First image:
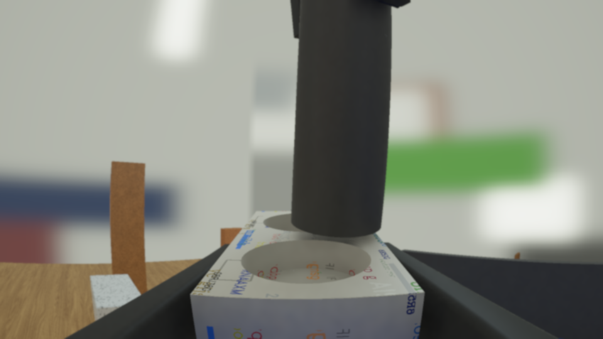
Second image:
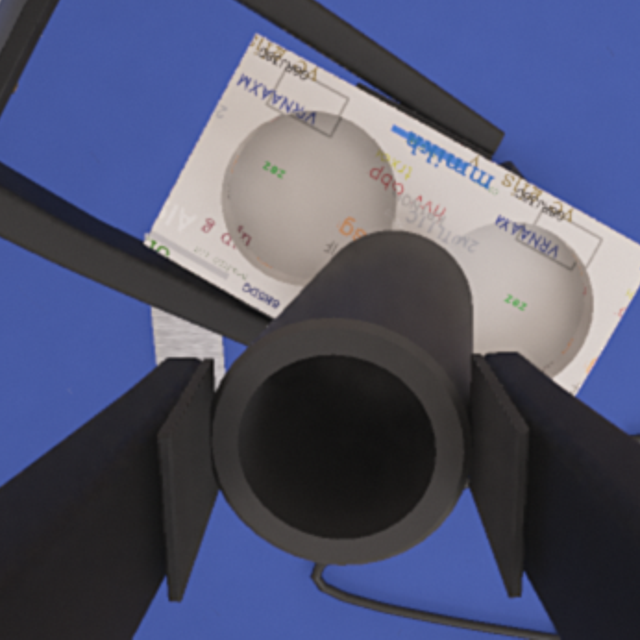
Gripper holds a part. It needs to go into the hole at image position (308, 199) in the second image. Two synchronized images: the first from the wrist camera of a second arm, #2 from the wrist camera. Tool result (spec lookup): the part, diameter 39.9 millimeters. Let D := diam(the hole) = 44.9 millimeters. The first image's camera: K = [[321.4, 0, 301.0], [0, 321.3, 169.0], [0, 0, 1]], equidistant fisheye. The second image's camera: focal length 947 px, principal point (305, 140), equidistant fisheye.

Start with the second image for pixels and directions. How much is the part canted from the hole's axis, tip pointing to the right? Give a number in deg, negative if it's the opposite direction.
5.0
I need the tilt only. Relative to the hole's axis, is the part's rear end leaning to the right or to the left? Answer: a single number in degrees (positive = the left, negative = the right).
5.0
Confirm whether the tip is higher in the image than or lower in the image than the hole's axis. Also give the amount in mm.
Lower, 26.9 mm
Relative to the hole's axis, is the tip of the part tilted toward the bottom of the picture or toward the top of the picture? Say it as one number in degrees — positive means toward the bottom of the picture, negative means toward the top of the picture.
-1.0
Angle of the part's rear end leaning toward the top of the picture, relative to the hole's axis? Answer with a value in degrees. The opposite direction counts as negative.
-1.0
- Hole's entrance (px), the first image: (306, 257)
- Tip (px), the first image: (336, 222)
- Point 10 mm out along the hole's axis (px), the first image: (305, 230)
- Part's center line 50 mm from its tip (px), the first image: (342, 107)
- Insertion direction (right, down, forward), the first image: [0.01, 1.00, 0.06]
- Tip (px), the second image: (393, 309)
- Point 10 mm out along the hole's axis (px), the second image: (305, 202)
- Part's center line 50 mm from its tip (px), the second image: (372, 361)
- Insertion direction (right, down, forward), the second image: [0.09, -0.02, 1.00]
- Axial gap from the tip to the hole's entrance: 5.1 mm
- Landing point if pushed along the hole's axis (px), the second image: (393, 305)
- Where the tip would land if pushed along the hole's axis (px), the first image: (336, 233)
